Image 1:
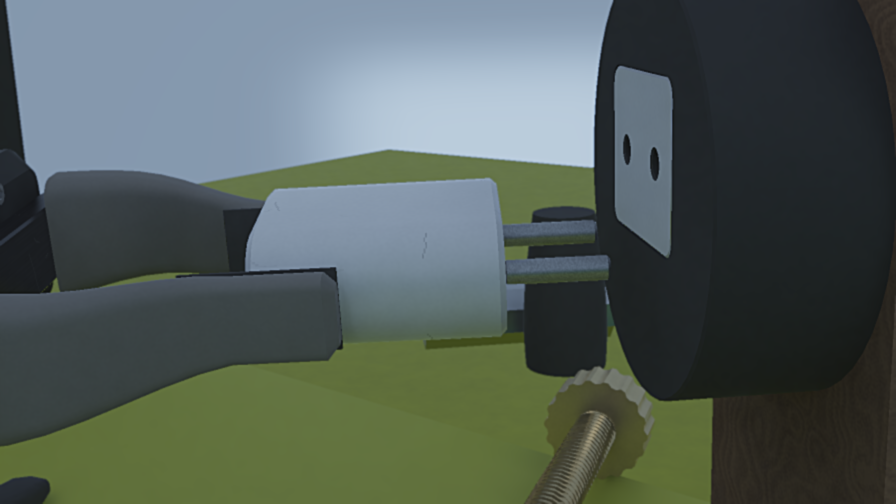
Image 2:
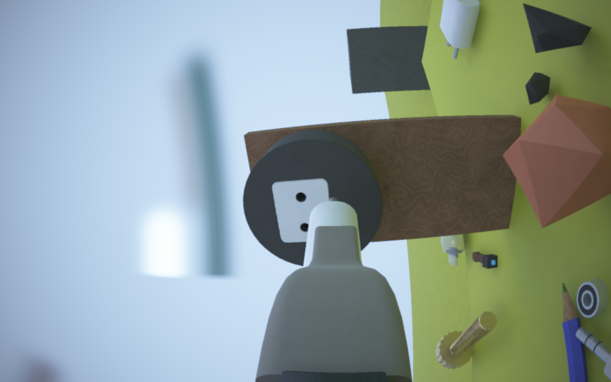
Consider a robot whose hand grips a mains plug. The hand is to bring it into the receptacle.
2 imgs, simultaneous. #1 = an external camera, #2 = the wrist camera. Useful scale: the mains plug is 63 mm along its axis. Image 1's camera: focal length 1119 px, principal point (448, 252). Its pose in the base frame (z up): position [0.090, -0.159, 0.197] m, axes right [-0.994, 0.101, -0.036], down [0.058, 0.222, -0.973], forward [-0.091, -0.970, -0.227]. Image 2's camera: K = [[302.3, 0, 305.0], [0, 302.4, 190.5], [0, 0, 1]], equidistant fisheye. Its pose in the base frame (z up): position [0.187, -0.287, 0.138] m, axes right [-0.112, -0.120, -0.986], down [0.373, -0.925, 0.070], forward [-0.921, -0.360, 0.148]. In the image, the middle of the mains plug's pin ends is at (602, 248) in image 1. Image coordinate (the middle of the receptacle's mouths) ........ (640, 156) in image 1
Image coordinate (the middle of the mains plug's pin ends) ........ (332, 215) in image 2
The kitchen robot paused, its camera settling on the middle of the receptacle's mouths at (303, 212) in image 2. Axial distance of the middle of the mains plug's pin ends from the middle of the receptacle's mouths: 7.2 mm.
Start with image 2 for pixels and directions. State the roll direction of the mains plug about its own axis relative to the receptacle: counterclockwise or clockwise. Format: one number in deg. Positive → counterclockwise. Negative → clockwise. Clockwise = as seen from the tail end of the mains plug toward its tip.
-8

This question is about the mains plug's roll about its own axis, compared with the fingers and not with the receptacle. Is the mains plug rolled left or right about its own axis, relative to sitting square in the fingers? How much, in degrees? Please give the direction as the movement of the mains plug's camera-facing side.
Right, 3°

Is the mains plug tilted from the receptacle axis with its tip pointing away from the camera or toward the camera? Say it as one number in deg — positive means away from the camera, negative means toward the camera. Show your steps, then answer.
Tip at (332, 215)
10 mm back along its center line: (332, 226)
If it were straight, that would be at (331, 224)
The difference has a component of 1.7 px away from the camera
At about 1.74 px/mm, that's 1.7 / 1.74 = 1.0 mm
Its tail end leans asin(1.0 / 10) = 6° that way, so its tip points toward the camera
So: -6

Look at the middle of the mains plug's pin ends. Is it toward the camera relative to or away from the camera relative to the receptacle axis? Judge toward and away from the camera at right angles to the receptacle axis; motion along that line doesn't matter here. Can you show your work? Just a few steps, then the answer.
Image 2: tip at (332, 215), receptacle at (303, 212)
Image 1: tip at (602, 248), receptacle at (640, 156)
Let g be the gap along the axis, d the offset away from image 2's camera, and s the offset to the right in image 2
s ≈ 16.2 mm
In image 2 it looks -2.5 mm out along the axis: 0.45 g + 0.89 d - 0.09 s = -2.5
In image 1 it looks 7.5 mm out along the axis: 0.97 g + 0.24 d + 0.1 s = 7.5
Solving: g = 7.3 mm, d = -4.8 mm
So: Toward

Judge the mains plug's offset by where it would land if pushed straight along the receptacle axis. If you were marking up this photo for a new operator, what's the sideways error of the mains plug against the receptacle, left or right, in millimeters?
Right, 16.2 mm

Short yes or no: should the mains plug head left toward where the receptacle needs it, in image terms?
Yes
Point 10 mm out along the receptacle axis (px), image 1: (586, 159)
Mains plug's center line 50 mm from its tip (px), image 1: (335, 261)
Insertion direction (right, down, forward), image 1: [0.99, -0.06, 0.09]
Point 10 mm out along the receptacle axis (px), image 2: (300, 220)
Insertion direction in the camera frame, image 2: [0.11, -0.37, 0.92]
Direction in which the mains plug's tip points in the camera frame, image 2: [0.08, -0.47, 0.88]
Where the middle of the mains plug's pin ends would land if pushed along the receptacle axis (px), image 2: (332, 210)
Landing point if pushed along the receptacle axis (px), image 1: (640, 246)
